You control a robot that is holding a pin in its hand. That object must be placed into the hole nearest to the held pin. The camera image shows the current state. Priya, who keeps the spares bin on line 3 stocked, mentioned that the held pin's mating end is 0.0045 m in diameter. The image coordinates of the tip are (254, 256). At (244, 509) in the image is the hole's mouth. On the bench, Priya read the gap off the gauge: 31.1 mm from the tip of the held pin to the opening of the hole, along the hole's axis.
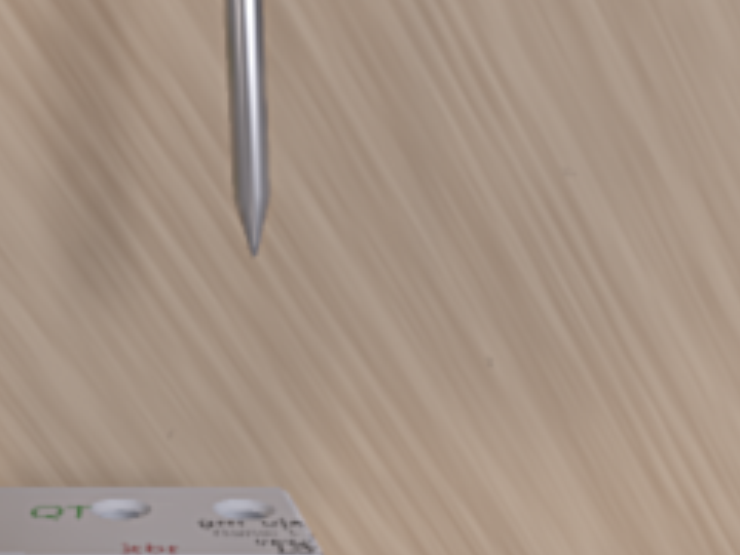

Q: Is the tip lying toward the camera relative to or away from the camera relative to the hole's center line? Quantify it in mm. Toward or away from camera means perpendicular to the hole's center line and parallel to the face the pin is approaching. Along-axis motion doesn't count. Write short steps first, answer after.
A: Tip at (254, 256), hole at (244, 509)
Gap along the axis ≈ 31.1 mm
Pushed straight in, it lands at (241, 501)
Its miss has a component of 7.5 px away from the camera
Scale that way ≈ 2.44 px/mm
Offset = 7.5 / 2.44 = 3.1 mm
=> away, 3.1 mm
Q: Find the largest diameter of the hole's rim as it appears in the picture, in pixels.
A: 46 px
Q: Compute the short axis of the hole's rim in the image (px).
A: 15 px
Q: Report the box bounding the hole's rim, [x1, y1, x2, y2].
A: [221, 502, 267, 516]
